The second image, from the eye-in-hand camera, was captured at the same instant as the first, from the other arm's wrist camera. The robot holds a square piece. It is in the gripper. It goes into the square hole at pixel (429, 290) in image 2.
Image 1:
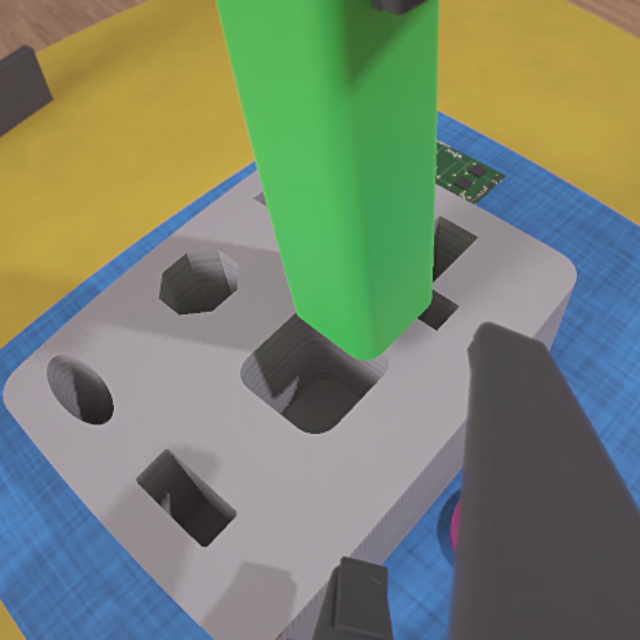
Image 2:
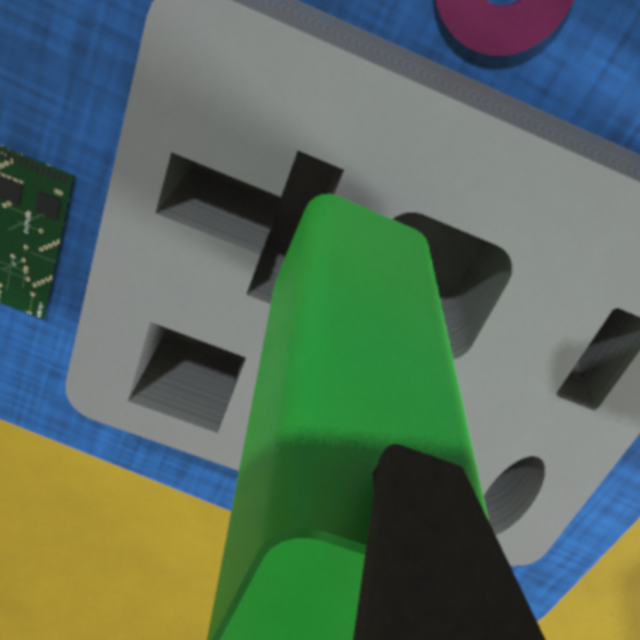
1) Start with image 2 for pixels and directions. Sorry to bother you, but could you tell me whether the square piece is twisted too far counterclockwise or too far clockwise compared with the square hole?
Clockwise
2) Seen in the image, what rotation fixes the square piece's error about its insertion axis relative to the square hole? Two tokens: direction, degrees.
anticlockwise 2
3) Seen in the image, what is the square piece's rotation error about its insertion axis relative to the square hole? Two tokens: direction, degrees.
clockwise 2
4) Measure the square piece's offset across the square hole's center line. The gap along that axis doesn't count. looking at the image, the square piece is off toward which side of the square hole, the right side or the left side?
the left side
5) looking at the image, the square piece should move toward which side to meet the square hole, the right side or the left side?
the right side
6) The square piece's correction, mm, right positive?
23.2 mm
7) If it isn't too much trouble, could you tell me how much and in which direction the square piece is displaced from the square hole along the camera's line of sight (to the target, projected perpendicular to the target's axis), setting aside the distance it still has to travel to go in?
10.6 mm toward the camera
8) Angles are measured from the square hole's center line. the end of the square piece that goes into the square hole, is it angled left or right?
left
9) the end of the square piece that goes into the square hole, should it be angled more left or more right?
right
